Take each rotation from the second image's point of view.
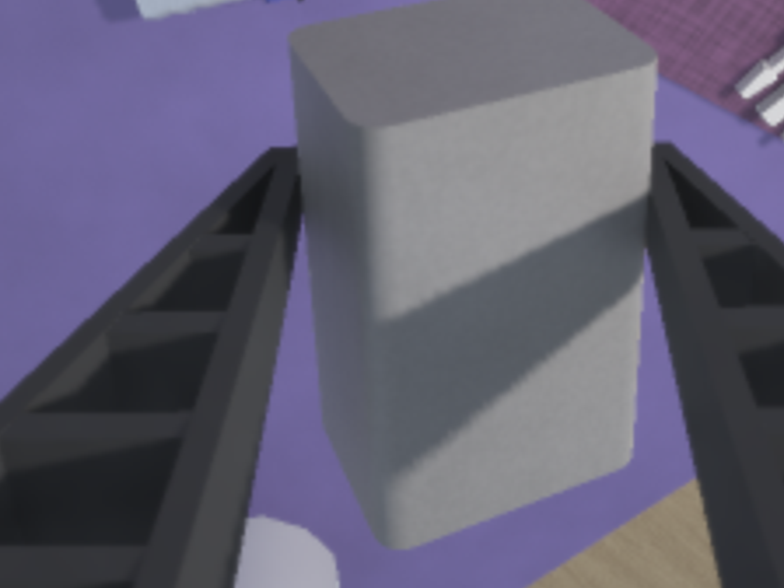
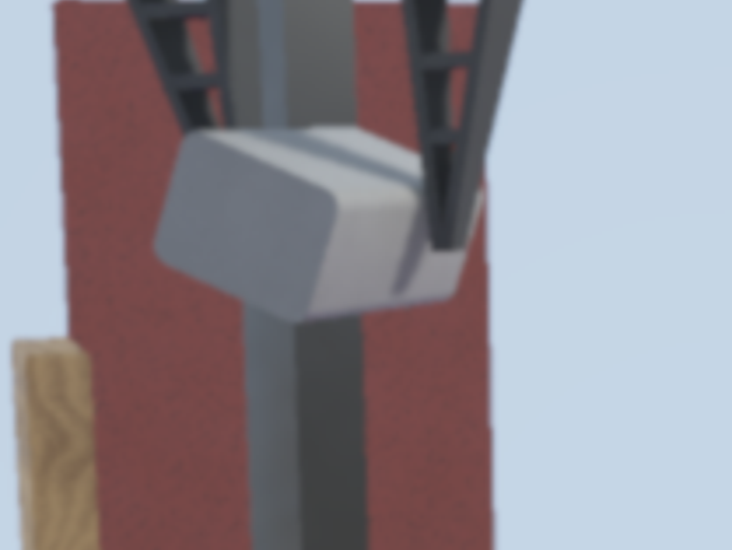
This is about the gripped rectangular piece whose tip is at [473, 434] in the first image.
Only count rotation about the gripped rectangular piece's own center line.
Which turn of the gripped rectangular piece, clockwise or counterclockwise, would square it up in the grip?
counterclockwise
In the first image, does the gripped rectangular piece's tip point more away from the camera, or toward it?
away
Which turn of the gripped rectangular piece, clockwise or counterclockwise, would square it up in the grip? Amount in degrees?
counterclockwise, 24.5°
